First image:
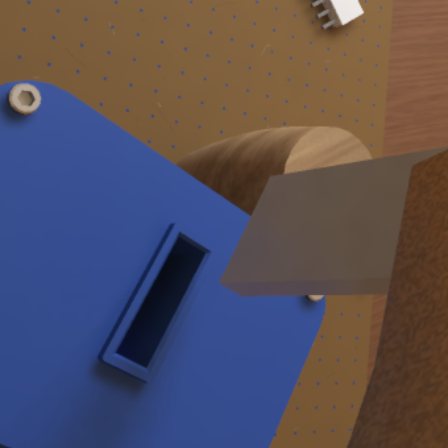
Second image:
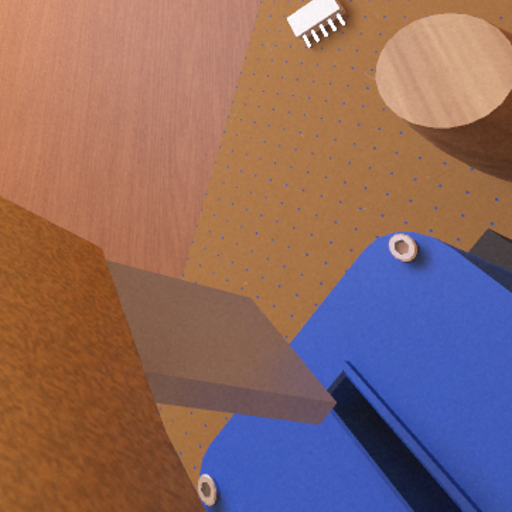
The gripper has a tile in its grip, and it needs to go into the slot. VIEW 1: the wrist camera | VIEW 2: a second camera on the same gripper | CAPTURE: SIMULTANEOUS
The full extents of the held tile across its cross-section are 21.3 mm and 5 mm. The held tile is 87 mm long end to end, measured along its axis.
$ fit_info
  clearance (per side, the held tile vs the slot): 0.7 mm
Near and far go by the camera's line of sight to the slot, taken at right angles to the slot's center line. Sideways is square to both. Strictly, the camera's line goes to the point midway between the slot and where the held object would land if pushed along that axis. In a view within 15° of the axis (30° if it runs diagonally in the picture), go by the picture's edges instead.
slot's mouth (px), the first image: [164, 300]
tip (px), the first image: [255, 234]
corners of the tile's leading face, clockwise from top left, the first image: [269, 176], [290, 190], [240, 296], [217, 283]
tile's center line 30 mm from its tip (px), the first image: [366, 224]
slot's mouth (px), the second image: [386, 451]
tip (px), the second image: [282, 355]
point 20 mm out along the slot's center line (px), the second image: [316, 442]
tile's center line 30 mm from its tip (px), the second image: [165, 331]
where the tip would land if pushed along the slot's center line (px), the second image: [330, 366]
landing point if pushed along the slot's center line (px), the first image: [209, 238]

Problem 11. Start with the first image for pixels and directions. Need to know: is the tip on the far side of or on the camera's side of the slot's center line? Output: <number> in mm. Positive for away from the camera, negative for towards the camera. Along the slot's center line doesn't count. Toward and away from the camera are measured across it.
9

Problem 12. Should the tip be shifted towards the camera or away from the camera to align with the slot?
towards

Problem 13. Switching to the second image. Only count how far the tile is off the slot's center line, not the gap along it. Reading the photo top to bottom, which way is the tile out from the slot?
Toward the top
